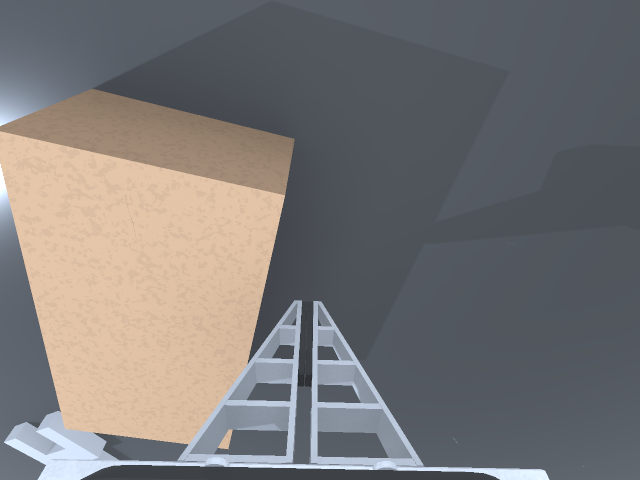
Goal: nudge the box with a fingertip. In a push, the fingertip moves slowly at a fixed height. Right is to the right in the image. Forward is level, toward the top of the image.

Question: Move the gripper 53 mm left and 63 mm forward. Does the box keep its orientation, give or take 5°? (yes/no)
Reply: no

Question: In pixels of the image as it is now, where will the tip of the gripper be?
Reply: (109, 140)
